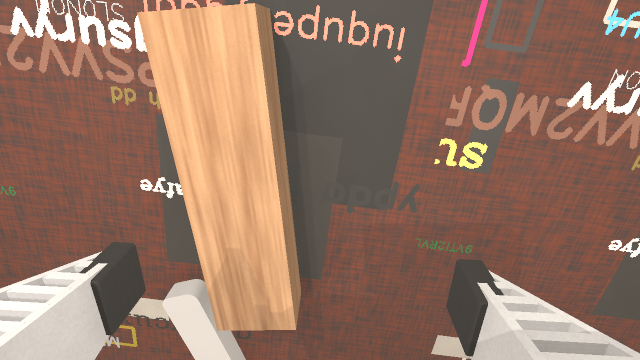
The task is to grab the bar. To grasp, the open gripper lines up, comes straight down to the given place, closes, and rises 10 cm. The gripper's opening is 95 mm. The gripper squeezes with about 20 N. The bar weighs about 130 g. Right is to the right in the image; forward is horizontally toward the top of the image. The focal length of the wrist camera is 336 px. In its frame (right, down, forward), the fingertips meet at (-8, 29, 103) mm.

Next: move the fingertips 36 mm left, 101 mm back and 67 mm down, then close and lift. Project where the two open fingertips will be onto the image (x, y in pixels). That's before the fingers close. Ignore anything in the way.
(177, 329) and (331, 338)

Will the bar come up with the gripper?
No.

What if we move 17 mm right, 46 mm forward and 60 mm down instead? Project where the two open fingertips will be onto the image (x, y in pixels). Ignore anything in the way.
(235, 86) and (465, 94)

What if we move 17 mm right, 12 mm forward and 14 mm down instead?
(205, 212) and (496, 225)

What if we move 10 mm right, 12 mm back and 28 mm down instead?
(208, 247) and (448, 259)
